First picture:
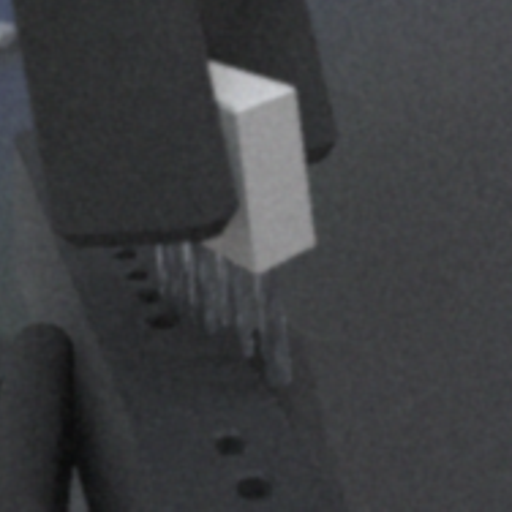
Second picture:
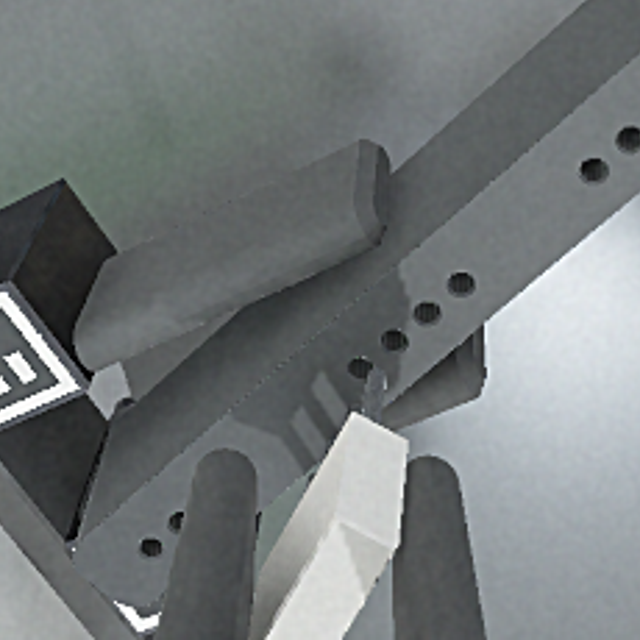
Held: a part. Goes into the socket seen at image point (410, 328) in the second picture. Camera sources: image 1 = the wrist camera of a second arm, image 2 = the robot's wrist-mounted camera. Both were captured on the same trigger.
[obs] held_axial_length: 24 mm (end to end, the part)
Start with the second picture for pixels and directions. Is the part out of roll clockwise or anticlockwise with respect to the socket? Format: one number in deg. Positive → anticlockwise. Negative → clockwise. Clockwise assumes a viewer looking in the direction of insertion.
18

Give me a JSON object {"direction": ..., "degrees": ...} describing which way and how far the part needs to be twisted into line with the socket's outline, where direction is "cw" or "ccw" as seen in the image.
{"direction": "cw", "degrees": 18}

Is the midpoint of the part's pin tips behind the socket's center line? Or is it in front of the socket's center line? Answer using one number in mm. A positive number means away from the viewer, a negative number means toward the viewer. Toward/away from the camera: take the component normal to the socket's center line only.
12

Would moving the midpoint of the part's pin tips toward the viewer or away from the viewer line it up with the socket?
Toward

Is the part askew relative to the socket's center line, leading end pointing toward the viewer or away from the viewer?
Away

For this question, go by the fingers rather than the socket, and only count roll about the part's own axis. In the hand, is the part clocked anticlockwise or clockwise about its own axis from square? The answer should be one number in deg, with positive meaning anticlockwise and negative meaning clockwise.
-24

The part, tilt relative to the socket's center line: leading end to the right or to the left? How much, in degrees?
Right, 6°
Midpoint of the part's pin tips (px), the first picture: (223, 340)
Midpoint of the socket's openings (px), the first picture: (142, 284)
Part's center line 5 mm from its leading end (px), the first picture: (215, 283)
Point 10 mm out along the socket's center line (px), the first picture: (139, 181)
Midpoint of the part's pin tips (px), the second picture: (346, 429)
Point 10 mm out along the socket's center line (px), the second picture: (414, 397)
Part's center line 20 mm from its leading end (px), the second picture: (319, 585)
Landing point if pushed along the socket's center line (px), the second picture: (346, 425)
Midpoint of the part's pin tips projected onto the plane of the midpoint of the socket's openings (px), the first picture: (223, 347)

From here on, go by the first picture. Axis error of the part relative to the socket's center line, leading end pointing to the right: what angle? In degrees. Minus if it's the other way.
6
